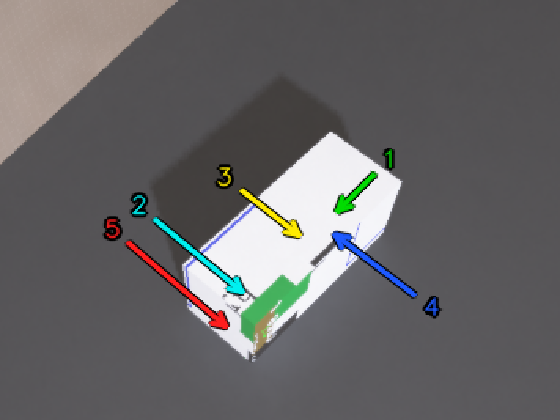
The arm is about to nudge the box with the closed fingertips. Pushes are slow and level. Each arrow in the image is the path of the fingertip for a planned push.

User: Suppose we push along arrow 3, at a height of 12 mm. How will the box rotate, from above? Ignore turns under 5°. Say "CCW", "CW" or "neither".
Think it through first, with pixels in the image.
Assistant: The push goes from [242, 190] to [298, 234].
In the image, it goes mostly right.
The center of mass is at [291, 247]. Projected to the push's height, it's at [290, 257].
The push's line passes above the center of mass.
Pushing right, above the center of mass, turns it clockwise.
Answer: CW
